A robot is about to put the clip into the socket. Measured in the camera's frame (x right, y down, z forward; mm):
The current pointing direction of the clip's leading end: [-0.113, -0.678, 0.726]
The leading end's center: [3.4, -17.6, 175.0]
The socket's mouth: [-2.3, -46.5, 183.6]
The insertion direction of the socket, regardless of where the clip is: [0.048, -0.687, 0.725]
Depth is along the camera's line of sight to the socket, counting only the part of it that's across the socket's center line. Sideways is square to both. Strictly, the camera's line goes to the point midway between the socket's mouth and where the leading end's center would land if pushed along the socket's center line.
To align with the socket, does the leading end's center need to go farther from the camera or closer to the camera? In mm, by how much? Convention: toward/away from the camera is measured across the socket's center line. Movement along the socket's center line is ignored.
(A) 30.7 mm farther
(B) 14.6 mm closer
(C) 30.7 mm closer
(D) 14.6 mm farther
B
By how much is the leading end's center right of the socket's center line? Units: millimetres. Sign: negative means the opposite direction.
+8.0
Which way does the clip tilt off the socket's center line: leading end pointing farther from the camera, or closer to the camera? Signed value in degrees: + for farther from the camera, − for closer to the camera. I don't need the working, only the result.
+1
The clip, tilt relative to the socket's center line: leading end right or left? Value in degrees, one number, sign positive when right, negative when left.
-9
